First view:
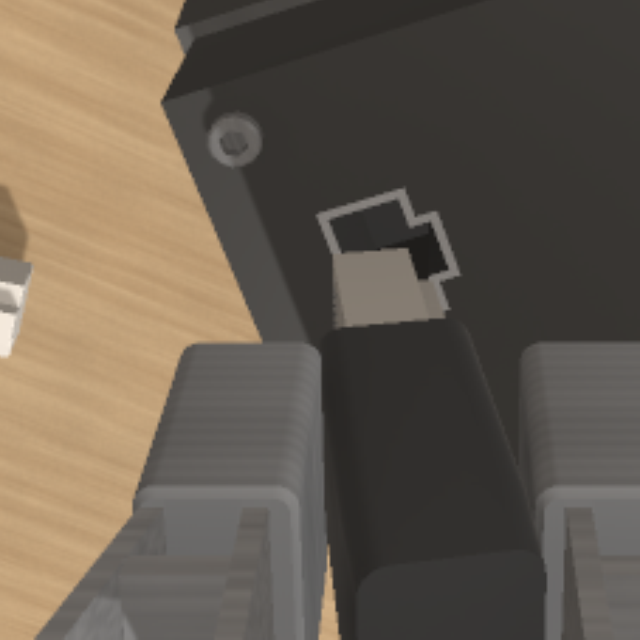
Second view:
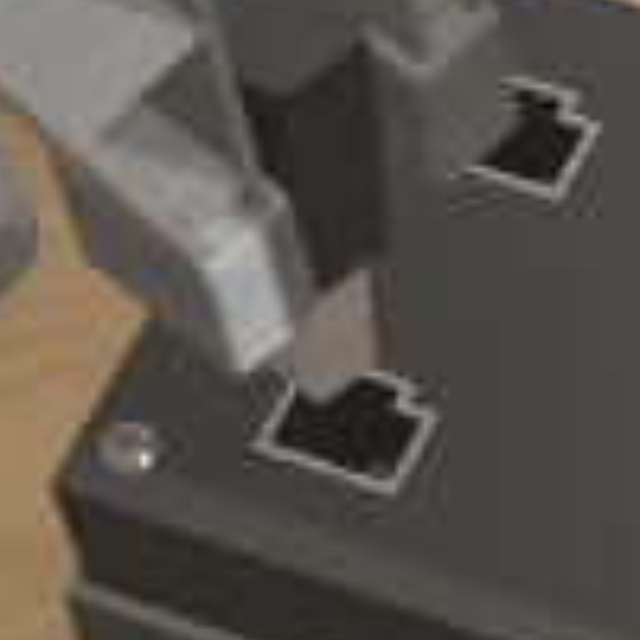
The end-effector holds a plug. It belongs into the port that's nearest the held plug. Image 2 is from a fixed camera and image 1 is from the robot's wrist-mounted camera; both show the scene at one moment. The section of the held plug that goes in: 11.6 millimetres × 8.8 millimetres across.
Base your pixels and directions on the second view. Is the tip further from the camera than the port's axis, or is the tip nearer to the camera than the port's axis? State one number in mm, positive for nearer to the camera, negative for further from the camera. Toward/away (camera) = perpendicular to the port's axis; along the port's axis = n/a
-1.5

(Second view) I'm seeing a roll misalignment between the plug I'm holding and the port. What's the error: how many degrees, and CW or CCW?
18.4° CW

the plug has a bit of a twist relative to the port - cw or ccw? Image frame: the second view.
cw

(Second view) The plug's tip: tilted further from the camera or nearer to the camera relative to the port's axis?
Nearer

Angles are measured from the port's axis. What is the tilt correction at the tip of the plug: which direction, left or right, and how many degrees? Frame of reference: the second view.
Right, 7.3°

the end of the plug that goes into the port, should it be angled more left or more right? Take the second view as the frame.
right

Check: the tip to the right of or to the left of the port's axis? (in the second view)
Left

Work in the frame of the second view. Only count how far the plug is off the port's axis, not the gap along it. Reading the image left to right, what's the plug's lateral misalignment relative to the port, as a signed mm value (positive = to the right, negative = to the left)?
-1.6 mm
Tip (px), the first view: (370, 309)
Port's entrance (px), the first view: (383, 262)
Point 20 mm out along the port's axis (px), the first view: (373, 385)
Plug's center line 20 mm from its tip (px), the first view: (402, 446)
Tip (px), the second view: (302, 351)
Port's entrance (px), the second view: (346, 431)
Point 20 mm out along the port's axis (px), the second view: (308, 307)
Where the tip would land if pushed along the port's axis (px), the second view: (324, 423)
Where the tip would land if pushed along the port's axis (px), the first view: (377, 243)
